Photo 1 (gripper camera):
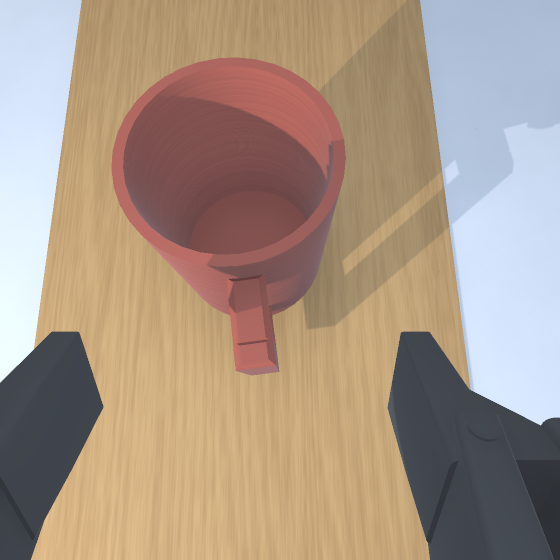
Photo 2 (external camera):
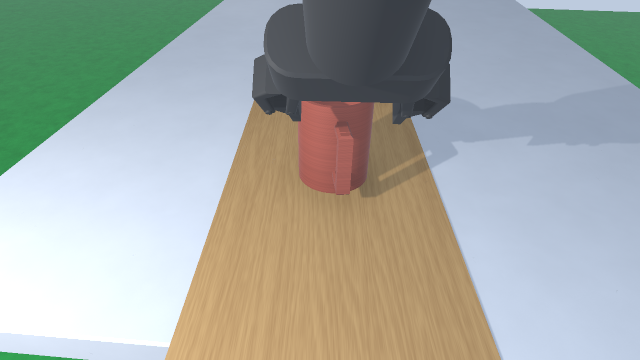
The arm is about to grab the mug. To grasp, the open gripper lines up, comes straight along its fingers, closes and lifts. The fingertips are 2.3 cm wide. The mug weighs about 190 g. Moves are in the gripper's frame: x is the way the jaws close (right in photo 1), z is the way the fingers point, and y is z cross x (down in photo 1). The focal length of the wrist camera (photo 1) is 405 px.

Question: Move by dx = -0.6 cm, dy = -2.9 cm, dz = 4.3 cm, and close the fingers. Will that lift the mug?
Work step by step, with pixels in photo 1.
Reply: Open fingertips: (107, 186) and (349, 185)
Their height above the table: 9.4 cm
Way in: clear.
The fingers overlap it by 0.5 cm from their tips.
They meet a corner or a slope.
That's too steep for friction to hold.
Answer: No.

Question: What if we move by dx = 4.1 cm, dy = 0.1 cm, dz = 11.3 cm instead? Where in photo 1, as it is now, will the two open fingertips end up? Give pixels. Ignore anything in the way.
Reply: (279, 204) and (425, 203)

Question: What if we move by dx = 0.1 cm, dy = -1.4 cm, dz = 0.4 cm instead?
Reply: (86, 309) and (401, 309)

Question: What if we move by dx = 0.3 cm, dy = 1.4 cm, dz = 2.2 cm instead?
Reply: (147, 355) and (381, 355)

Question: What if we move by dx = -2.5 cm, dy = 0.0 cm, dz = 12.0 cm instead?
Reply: (144, 197) and (284, 196)

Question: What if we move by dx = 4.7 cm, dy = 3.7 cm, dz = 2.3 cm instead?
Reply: (294, 408) and (509, 409)

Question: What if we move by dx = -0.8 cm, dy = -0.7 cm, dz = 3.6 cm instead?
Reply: (110, 269) and (340, 269)

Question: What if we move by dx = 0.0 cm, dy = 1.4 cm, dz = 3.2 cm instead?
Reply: (145, 334) and (363, 334)
